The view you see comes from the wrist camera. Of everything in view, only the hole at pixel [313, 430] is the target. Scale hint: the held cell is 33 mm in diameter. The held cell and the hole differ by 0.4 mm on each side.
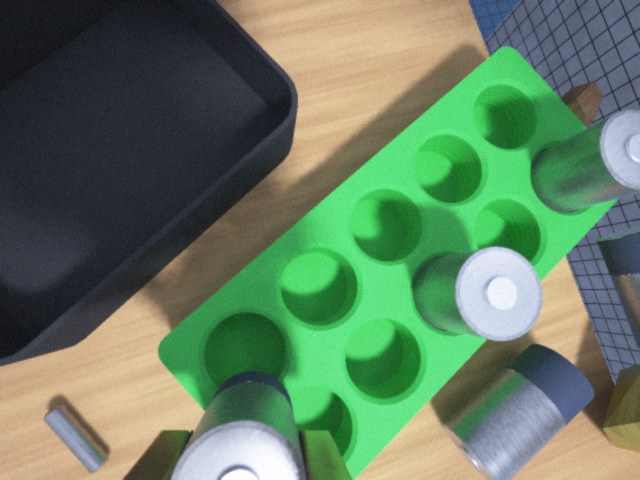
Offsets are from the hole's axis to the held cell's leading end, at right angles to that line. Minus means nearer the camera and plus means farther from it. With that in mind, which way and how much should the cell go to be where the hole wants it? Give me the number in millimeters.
+11 mm
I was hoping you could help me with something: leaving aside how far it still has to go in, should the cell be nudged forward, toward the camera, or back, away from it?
back
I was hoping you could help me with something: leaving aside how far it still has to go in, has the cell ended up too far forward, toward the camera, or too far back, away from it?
forward
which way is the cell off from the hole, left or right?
left
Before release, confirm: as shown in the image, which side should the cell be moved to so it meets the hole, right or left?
Right
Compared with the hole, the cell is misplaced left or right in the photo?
Left
